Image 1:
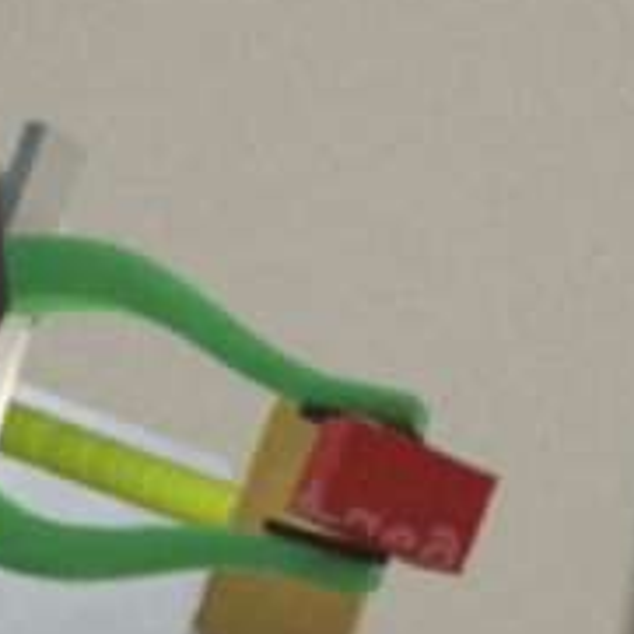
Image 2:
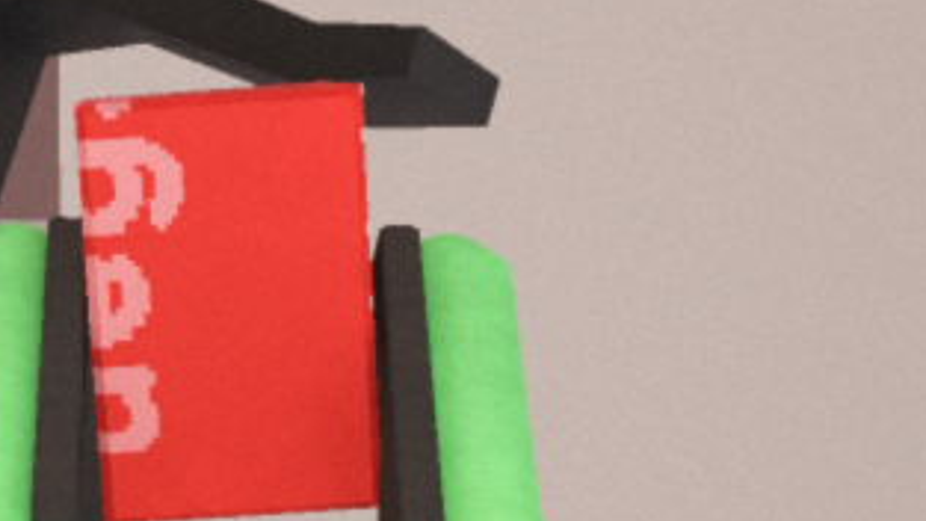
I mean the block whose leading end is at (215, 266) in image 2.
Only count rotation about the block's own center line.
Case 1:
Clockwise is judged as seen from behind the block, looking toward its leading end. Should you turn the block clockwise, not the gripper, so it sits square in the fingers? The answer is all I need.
Yes
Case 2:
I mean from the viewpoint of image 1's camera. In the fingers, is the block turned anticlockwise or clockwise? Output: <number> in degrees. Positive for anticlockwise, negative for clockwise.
-5
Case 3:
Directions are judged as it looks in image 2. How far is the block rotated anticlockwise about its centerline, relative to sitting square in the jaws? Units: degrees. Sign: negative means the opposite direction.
5
